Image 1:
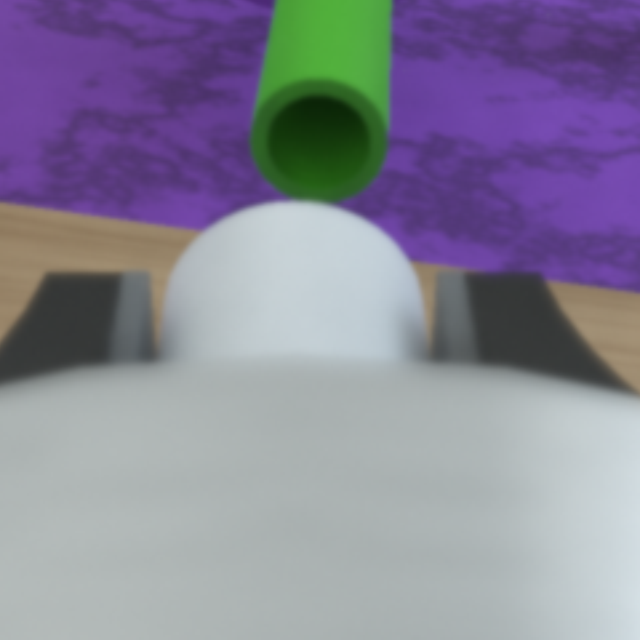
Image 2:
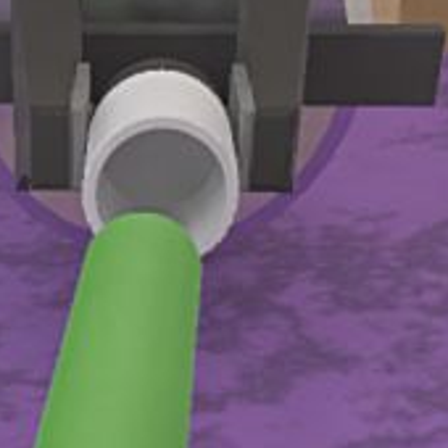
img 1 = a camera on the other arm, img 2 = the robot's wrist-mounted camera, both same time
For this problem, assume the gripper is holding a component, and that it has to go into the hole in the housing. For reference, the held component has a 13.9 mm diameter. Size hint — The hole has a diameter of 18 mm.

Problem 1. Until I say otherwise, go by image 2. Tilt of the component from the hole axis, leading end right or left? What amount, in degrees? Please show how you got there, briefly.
Leading end at (142, 270)
30 mm back along its center line: (123, 381)
If it were straight, that would be at (142, 382)
The difference has a component of 19.3 px left
At about 9.92 px/mm, that's 19.3 / 9.92 = 1.9 mm
Its tail end leans asin(1.9 / 30) = 4° that way, so its leading end points right
So: right, 4 degrees
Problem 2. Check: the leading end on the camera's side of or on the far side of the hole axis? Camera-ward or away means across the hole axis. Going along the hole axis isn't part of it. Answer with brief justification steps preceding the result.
Image 2: leading end at (142, 270), hole at (160, 195)
Image 1: leading end at (318, 143), hole at (293, 313)
Let g be the gap along the axis, d the offset away from image 2's camera, and s the offset to the right in image 2
s ≈ -2.5 mm
In image 2 it looks 8.4 mm out along the axis: 0.32 g + 0.95 d + 0.02 s = 8.4
In image 1 it looks 17.0 mm out along the axis: 0.55 g - 0.83 d + 0.04 s = 17.0
Solving: g = 29.5 mm, d = -1.0 mm
So: camera's side
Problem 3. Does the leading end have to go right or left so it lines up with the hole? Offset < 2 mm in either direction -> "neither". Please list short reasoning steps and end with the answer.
Leading end at (142, 270), hole at (160, 195)
Gap along the axis ≈ 29.6 mm
Pushed straight in, it lands at (142, 188)
Its miss has a component of 18.4 px left
Scale that way ≈ 7.36 px/mm
Offset = 18.4 / 7.36 = 2.5 mm
So: right
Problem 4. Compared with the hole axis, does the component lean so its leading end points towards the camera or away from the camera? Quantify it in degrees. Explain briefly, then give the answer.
Leading end at (142, 270)
30 mm back along its center line: (123, 381)
If it were straight, that would be at (142, 382)
The difference has a component of 1.9 px towards the camera
At about 9.05 px/mm, that's 1.9 / 9.05 = 0.2 mm
Its tail end leans asin(0.2 / 30) = 0° that way
So: 0 degrees
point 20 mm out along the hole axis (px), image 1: (293, 196)
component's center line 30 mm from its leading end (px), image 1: (331, 26)
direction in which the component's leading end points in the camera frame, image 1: [-0.07, 0.60, -0.79]
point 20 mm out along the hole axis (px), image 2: (162, 248)
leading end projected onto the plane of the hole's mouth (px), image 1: (324, 304)
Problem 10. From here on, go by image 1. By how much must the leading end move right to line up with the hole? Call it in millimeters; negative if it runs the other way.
-2.6
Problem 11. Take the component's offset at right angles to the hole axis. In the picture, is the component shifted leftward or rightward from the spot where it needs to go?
It's shifted rightward.
